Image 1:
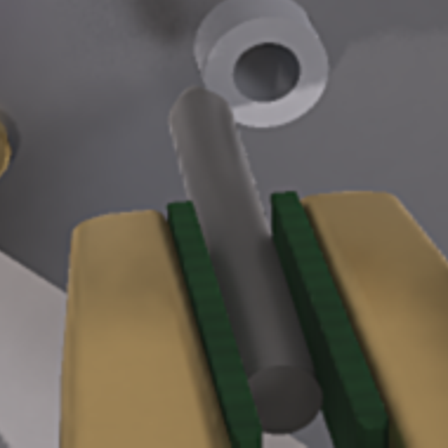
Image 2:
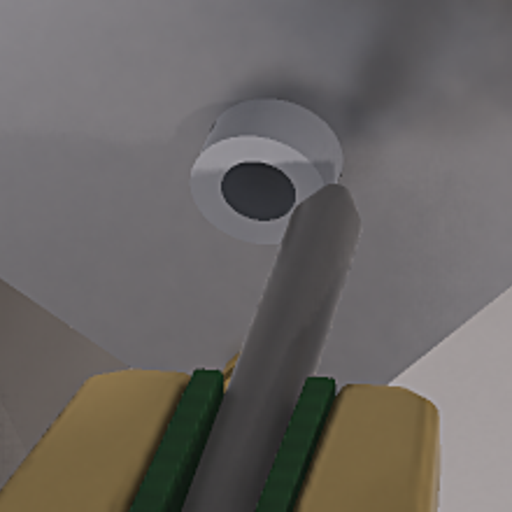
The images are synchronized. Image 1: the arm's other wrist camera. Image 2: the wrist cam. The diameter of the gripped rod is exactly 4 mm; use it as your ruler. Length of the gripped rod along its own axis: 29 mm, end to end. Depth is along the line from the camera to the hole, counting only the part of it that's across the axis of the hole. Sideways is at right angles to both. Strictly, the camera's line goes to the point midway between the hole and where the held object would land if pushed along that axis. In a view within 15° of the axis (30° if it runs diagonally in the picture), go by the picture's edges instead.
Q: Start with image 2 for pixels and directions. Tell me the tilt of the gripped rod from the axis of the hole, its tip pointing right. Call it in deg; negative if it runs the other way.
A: -2
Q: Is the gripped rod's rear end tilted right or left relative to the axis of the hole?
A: right
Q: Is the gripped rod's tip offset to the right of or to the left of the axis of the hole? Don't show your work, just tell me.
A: right
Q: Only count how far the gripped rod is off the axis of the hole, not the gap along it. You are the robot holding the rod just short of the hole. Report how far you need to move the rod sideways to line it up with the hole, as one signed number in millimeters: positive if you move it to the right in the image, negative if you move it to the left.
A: -4.1 mm
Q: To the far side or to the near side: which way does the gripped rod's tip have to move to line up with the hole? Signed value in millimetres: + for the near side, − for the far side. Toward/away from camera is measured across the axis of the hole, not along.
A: -2.6
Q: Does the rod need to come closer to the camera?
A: No.
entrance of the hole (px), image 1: (266, 72)
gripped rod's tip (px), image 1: (195, 100)
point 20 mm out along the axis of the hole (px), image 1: (346, 255)
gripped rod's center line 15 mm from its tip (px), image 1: (233, 233)
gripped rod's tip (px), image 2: (335, 197)
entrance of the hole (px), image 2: (258, 191)
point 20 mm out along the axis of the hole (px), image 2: (142, 441)
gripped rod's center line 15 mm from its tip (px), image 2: (271, 383)
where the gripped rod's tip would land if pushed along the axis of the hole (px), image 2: (340, 185)
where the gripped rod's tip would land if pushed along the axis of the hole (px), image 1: (192, 91)
